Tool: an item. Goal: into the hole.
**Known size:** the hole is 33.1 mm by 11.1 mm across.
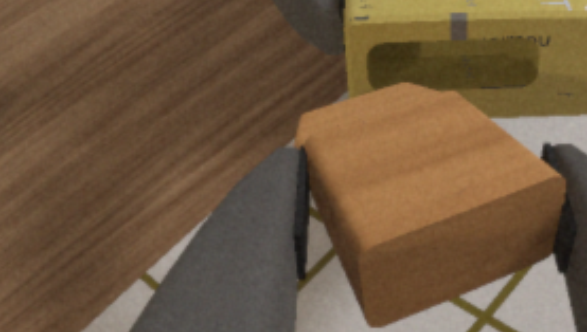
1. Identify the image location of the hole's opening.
(453, 65)
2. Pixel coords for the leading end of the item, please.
(356, 109)
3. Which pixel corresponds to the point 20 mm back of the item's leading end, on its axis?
(403, 169)
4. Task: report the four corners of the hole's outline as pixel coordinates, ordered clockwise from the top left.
(365, 43), (541, 37), (536, 87), (368, 93)
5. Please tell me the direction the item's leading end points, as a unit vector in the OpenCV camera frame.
[-0.39, -0.55, 0.74]
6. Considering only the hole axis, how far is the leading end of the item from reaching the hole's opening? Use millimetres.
8.1 mm
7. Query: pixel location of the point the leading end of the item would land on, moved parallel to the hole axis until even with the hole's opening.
(356, 85)
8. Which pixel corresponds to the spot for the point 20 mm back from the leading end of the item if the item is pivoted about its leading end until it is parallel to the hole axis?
(354, 178)
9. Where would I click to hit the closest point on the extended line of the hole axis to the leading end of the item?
(458, 88)
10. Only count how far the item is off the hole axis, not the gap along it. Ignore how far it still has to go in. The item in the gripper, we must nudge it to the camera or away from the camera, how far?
To the camera, 2.8 mm.
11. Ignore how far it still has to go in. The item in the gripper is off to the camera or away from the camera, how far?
Away from the camera, 2.8 mm.
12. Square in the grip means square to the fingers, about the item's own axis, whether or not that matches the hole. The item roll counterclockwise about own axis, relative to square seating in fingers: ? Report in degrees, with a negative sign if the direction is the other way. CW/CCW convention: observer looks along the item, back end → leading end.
+5.1
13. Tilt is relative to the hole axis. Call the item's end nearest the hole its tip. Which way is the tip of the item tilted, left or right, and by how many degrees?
Left, 23.5 degrees
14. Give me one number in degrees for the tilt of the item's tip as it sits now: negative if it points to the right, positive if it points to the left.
+23.5°
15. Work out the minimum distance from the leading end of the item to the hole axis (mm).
19.1
